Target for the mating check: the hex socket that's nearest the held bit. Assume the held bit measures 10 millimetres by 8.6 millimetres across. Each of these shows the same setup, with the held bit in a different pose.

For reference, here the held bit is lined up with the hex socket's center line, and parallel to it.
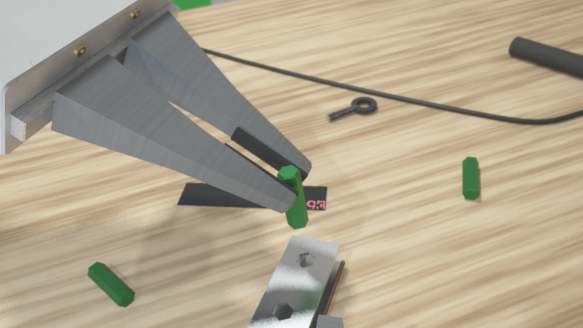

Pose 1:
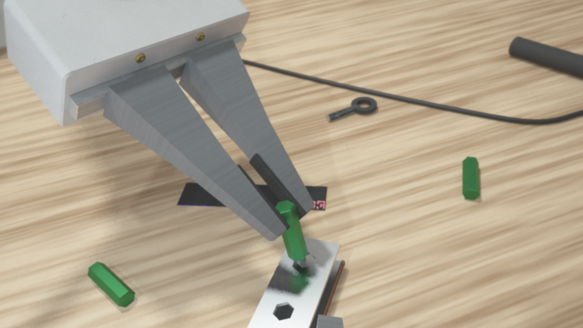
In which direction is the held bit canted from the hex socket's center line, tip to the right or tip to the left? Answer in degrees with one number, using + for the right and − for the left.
3.1

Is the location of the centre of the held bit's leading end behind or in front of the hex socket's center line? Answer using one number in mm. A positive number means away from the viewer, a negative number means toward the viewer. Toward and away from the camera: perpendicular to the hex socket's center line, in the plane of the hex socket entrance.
0

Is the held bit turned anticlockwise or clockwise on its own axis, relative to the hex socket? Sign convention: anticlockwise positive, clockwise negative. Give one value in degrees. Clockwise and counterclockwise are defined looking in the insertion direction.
0.3

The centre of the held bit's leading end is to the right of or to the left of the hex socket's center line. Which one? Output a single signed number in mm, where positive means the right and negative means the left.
-3
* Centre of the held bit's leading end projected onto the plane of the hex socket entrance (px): (299, 261)
